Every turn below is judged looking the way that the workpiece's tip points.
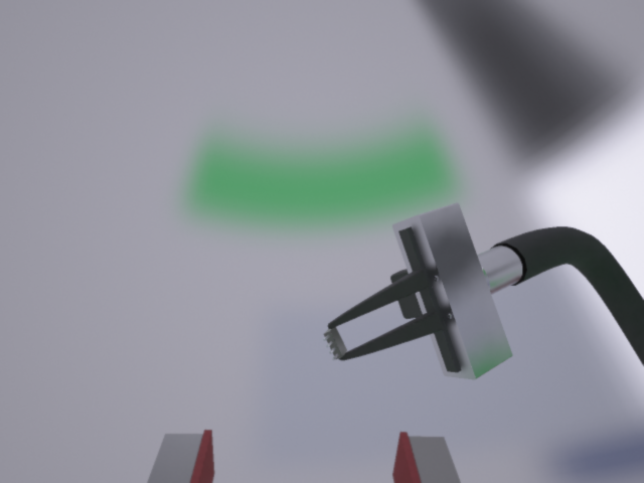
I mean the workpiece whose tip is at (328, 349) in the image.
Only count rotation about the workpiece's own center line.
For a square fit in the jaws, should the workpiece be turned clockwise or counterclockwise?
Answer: counterclockwise
